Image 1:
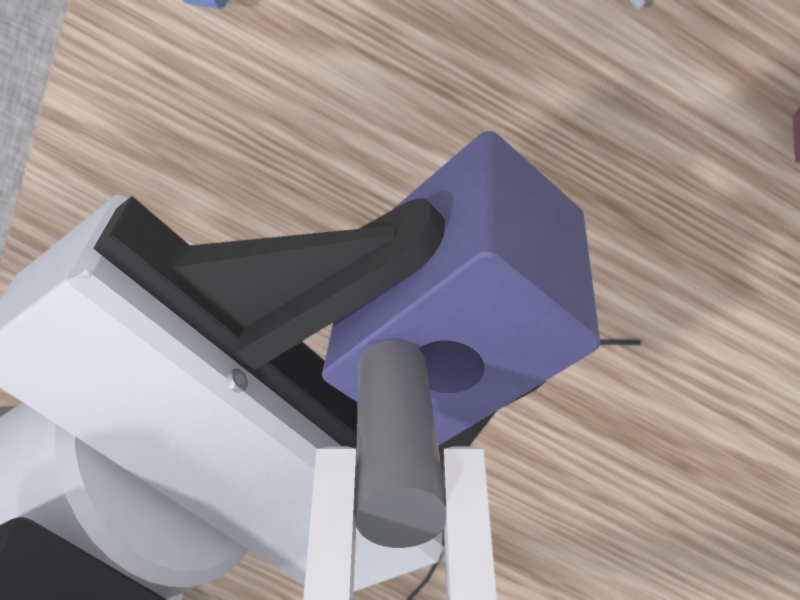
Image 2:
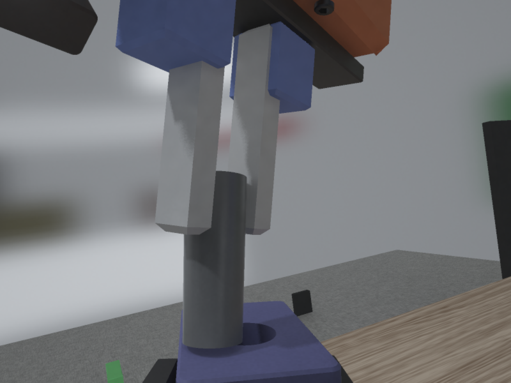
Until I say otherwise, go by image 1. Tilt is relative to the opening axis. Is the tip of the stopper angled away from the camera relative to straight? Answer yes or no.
yes

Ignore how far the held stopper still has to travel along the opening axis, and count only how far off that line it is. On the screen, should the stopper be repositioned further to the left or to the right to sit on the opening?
It should be repositioned further to the right.

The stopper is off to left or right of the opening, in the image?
Left

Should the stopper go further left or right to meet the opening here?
right

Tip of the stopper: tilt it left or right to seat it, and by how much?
Right by 7°

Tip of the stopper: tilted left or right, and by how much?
Left by 7°

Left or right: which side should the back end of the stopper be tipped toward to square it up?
Left
